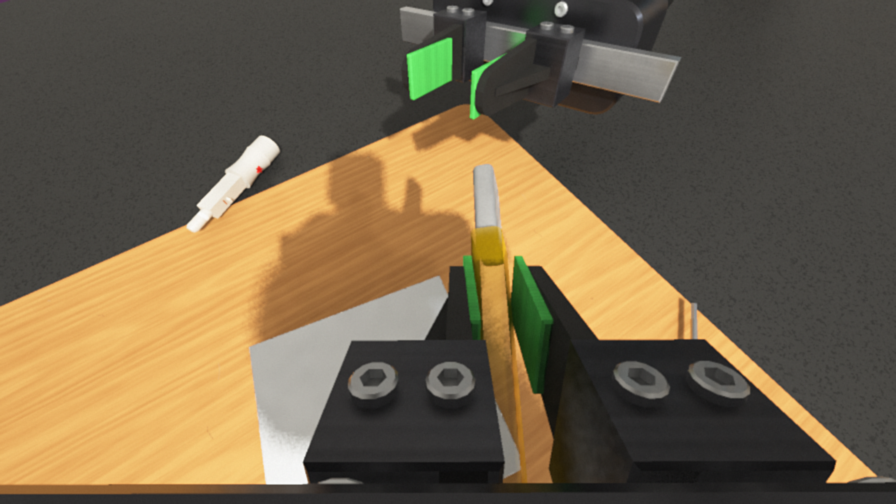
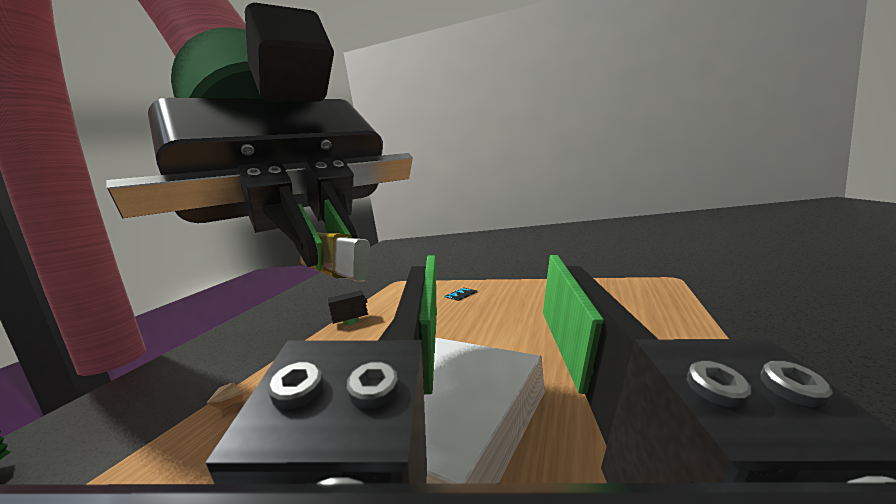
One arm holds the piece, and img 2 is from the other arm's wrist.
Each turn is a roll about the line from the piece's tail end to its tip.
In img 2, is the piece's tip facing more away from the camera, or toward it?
Toward
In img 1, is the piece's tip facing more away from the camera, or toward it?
Away
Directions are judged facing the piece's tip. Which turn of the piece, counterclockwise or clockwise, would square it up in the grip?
Counterclockwise
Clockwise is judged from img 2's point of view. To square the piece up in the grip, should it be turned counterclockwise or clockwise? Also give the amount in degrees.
14° counterclockwise
